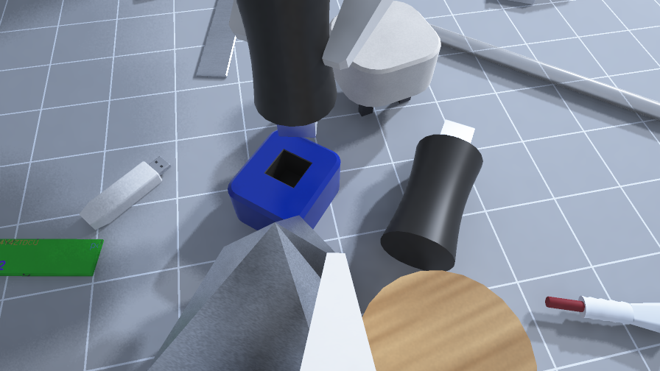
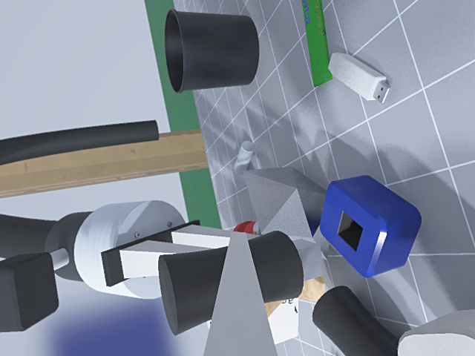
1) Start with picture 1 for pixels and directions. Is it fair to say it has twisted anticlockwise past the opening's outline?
Yes
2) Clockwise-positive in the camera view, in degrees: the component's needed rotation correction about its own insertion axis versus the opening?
27°
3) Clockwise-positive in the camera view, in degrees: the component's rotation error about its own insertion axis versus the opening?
-27°
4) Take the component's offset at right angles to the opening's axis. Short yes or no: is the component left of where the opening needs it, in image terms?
No
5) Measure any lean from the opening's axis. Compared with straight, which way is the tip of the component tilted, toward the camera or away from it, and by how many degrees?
Toward the camera, 2°
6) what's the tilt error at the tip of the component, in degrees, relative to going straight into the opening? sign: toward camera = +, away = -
+2°
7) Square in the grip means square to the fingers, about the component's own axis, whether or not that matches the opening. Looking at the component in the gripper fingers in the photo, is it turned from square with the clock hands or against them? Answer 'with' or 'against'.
against
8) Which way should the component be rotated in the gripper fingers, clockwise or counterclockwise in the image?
Clockwise
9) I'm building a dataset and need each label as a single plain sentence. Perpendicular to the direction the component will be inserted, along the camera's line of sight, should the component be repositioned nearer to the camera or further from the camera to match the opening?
It should be repositioned nearer to the camera.
